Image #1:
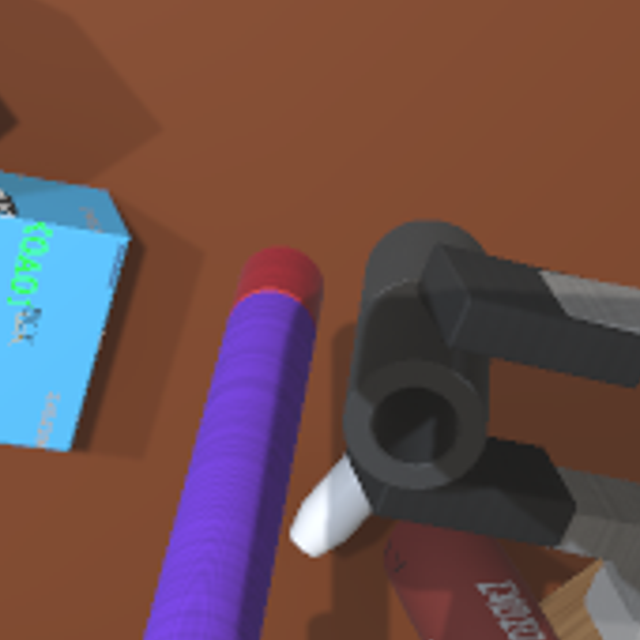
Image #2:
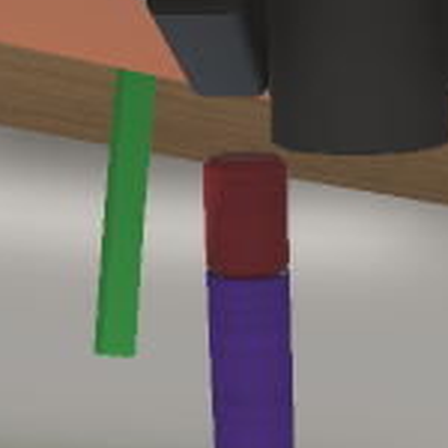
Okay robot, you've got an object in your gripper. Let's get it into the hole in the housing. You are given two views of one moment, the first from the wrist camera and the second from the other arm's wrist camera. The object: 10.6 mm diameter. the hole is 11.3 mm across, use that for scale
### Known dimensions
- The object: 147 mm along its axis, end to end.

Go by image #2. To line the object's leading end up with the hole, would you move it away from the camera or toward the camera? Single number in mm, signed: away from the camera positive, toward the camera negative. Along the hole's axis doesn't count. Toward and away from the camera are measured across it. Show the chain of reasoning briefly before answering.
Image #2: leading end at (244, 156), hole at (362, 142)
Image #1: leading end at (282, 283), hole at (415, 427)
Let g be the gap along the axis, d the offset away from image #2's camera, and s the offset to the right in image #2
s ≈ -13.4 mm
In image #2 it looks 1.6 mm out along the axis: 0.99 g - 0.14 d - 0.01 s = 1.6
In image #1 it looks -18.1 mm across the axis (right is positive): -0.94 d - 0.34 s = -18.1
Solving: g = 4.9 mm, d = 24.1 mm
Answer: -24.1

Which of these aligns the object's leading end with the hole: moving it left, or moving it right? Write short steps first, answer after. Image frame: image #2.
Leading end at (244, 156), hole at (362, 142)
Gap along the axis ≈ 4.9 mm
Pushed straight in, it lands at (243, 117)
Its miss has a component of 117.1 px left
Scale that way ≈ 8.73 px/mm
Offset = 117.1 / 8.73 = 13.4 mm
Answer: Right
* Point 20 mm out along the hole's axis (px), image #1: (408, 501)
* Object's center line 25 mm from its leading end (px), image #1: (262, 371)
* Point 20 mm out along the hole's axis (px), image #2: (364, 325)
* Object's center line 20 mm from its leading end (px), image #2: (249, 310)
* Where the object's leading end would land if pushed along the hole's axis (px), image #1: (285, 267)
